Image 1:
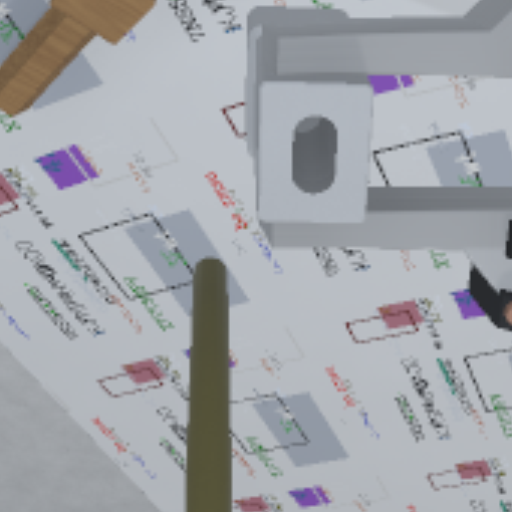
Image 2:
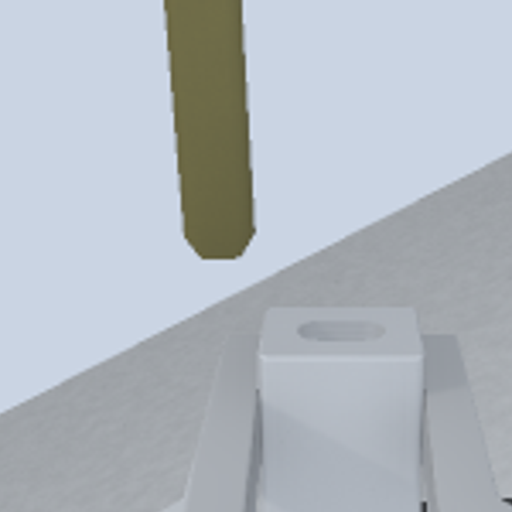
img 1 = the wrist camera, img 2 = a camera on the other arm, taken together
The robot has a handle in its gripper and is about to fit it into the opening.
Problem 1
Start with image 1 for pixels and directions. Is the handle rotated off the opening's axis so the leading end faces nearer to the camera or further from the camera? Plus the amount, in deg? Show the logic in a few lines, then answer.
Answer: If it were straight, the handle would be seen about 25° from end-on
It's seen about 27° from end-on
Its back end leans 27 - 25 = 2° further from the camera, so its leading end points nearer to the camera
So: 2° nearer

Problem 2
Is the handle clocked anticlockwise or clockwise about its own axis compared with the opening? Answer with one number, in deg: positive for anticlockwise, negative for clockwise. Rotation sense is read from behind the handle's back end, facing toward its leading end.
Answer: 3

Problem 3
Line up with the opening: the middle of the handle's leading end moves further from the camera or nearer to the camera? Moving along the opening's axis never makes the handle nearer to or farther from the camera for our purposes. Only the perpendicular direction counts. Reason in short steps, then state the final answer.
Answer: Image 1: leading end at [211, 279], opening at [314, 155]
Image 2: leading end at [221, 255], opening at [341, 330]
Let g be the gap along the axis, d the offset away from image 1's camera, and s the offset to the right in image 1
s ≈ -18.1 mm
In image 1 it looks 17.3 mm out along the axis: 0.32 g + 0.94 d + 0.14 s = 17.3
In image 2 it looks 12.6 mm out along the axis: 0.9 g - 0.03 d - 0.43 s = 12.6
Solving: g = 6.0 mm, d = 19.1 mm
So: Nearer

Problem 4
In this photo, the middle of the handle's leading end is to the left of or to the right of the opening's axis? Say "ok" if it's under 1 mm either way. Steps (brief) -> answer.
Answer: Leading end at [211, 279], opening at [314, 155]
Gap along the axis ≈ 6.1 mm
Pushed straight in, it lands at [212, 264]
Its miss has a component of 108.3 px to the left
Scale that way ≈ 5.99 px/mm
Offset = 108.3 / 5.99 = 18.1 mm
So: Left
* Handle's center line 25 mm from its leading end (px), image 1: [210, 354]
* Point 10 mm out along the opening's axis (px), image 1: [318, 175]
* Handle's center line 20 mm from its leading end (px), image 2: [213, 142]
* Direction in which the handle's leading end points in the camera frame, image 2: [0.03, 0.94, 0.33]
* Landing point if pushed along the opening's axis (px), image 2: [222, 288]
